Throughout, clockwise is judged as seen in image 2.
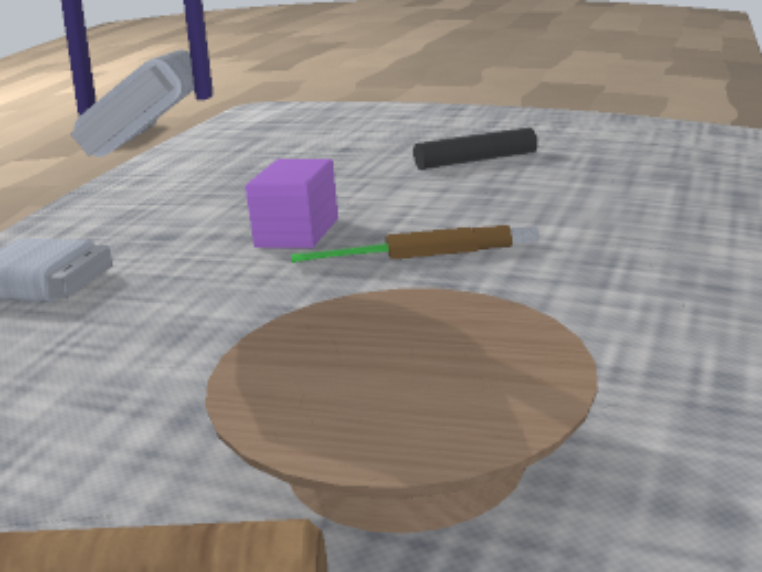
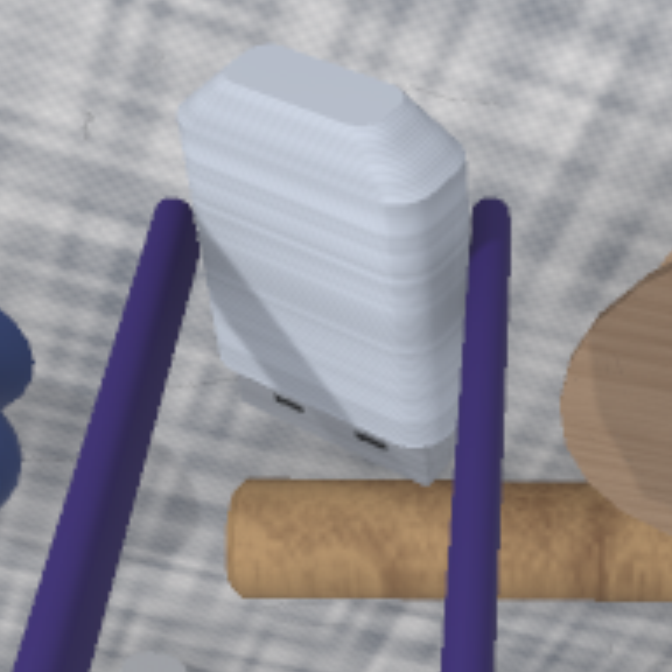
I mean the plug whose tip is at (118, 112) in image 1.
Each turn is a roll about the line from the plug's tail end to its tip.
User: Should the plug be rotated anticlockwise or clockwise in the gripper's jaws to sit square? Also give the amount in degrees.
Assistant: 31° anticlockwise
